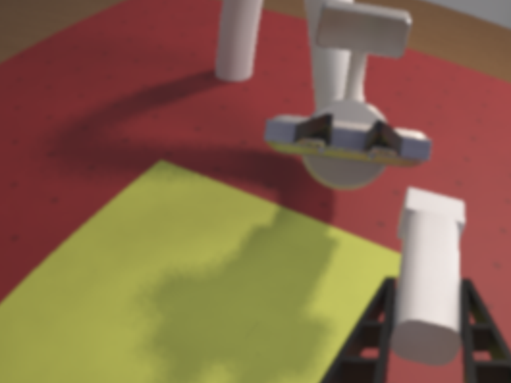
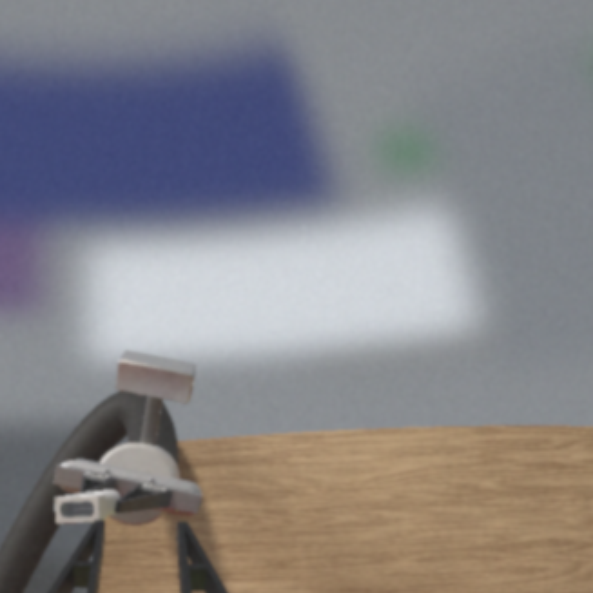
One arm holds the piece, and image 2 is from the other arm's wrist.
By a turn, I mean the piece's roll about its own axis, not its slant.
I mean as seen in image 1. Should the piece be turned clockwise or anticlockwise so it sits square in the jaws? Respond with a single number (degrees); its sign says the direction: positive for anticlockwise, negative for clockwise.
+15
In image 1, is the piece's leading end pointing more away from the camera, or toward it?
away
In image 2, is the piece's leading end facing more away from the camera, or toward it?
toward
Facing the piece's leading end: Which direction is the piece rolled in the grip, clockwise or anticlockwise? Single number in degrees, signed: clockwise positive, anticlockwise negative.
-15
